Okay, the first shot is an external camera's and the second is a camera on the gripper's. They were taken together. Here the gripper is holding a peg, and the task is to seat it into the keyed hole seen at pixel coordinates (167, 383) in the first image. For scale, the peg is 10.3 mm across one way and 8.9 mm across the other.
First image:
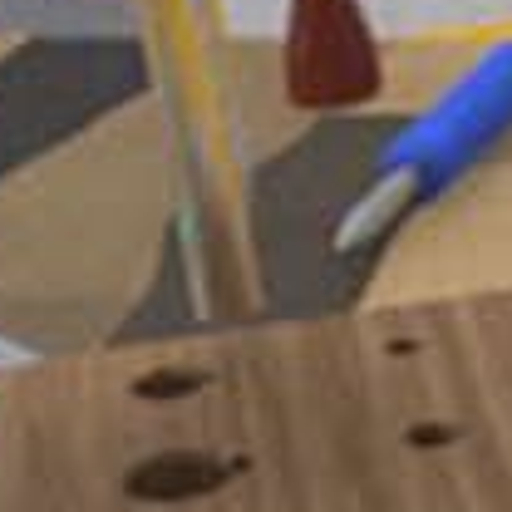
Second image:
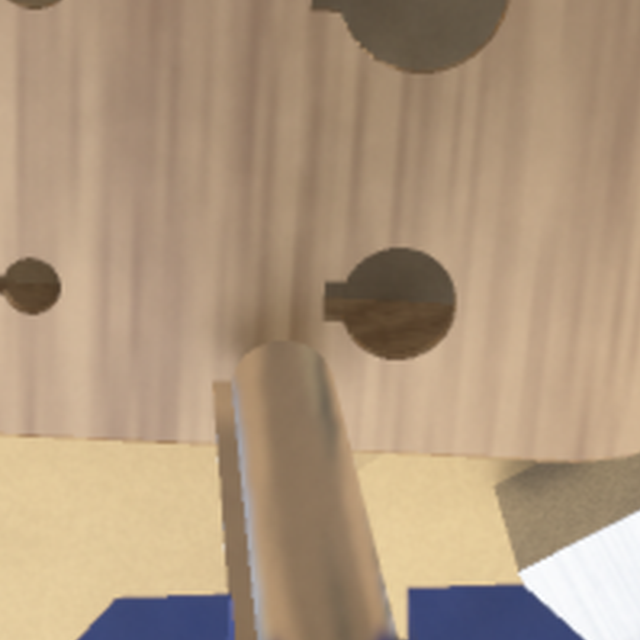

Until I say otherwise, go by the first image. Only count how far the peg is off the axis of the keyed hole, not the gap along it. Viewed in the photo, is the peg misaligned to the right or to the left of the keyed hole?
Right
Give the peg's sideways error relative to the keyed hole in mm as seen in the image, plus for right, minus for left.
+9.8 mm
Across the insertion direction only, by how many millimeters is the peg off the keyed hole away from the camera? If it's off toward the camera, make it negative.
+5.9 mm
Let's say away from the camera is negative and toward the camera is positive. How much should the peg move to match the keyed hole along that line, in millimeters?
+5.9 mm
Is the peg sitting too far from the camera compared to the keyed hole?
Yes
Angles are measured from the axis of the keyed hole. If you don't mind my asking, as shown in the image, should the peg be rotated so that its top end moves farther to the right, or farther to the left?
Its top end should move 2° farther to the right.
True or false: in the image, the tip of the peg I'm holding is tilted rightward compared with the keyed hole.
True
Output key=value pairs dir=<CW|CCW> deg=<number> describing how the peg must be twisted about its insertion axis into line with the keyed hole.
dir=CW deg=5
